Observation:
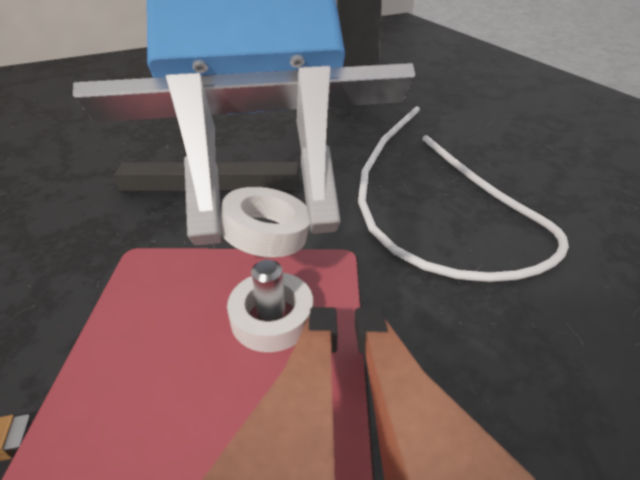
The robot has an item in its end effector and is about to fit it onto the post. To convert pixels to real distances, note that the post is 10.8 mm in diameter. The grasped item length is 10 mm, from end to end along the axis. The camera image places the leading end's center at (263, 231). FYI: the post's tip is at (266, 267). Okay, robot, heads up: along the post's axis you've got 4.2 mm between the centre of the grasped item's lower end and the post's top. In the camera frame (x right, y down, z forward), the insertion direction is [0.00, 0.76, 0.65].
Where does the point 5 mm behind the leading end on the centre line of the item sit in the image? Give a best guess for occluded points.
(265, 219)
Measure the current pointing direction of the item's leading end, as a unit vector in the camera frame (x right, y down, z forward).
[-0.23, 0.82, 0.53]
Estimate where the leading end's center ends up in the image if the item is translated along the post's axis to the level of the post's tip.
(264, 240)
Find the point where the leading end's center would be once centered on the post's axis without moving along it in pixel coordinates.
(265, 258)
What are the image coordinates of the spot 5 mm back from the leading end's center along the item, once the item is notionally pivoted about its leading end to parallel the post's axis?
(262, 220)
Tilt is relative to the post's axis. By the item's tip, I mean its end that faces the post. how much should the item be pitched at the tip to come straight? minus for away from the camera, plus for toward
-5°
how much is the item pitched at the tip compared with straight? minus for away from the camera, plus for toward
+5°
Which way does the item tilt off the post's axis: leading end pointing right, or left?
Left
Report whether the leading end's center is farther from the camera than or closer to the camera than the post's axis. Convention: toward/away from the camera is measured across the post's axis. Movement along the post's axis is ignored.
Farther
